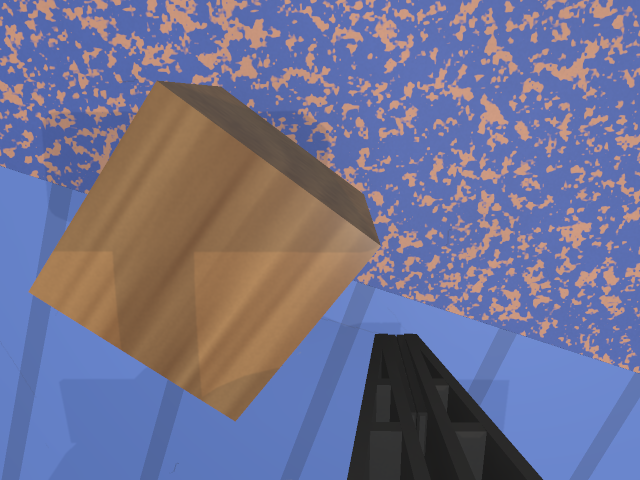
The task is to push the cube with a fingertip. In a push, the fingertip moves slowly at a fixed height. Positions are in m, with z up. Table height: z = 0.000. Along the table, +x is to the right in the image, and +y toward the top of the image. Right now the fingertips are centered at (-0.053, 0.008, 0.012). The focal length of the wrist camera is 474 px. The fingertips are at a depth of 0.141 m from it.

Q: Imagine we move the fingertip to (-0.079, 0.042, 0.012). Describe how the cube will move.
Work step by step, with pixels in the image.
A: The push goes from (395, 351) to (305, 241).
In the image, it goes mostly up.
The center of mass is at (227, 234). Projected to the push's height, it's at (237, 220).
The push's line passes right of the center of mass.
Pushing up, right of the center of mass, turns it counterclockwise.
Answer: It slides, and turns counterclockwise by about 15° (seen from above).
